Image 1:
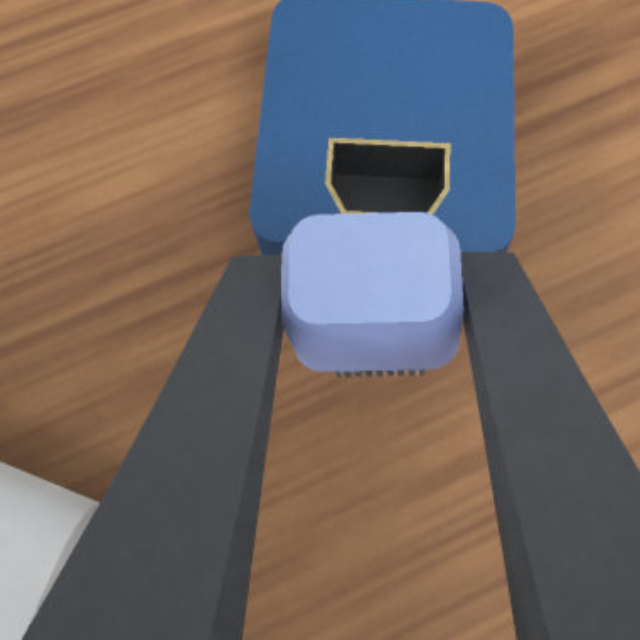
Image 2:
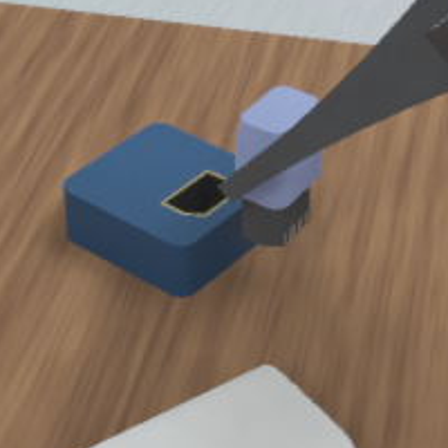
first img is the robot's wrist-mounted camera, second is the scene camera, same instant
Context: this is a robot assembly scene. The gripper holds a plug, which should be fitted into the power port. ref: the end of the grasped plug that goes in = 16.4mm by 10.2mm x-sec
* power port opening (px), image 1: (387, 178)
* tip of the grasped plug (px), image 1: (379, 337)
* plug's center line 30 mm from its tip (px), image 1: (370, 277)
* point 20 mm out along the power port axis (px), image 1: (388, 124)
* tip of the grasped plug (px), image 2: (278, 227)
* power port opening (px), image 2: (202, 195)
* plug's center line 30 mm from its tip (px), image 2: (279, 124)
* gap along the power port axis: 1.5 mm
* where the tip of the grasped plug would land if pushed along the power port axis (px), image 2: (278, 232)
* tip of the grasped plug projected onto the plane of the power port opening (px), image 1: (379, 340)

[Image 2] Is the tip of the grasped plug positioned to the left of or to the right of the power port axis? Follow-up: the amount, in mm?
right, 18.5 mm

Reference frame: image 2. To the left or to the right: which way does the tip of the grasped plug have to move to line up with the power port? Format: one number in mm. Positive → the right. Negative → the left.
-18.5

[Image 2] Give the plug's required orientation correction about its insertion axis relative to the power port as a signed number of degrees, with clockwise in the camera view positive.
4°

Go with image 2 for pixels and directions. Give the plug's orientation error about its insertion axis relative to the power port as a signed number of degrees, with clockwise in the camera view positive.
-4°

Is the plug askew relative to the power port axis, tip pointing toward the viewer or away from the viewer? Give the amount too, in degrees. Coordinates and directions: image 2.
away, 1 degree

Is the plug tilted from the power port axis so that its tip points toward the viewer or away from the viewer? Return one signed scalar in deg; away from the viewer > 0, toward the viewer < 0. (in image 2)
1

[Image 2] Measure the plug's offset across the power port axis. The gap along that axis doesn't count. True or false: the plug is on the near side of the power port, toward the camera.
True

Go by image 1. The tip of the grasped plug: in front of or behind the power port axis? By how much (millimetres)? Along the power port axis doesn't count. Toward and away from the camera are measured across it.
in front, 23.4 mm

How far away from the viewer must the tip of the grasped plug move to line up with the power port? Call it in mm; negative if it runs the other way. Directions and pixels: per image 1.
23.4
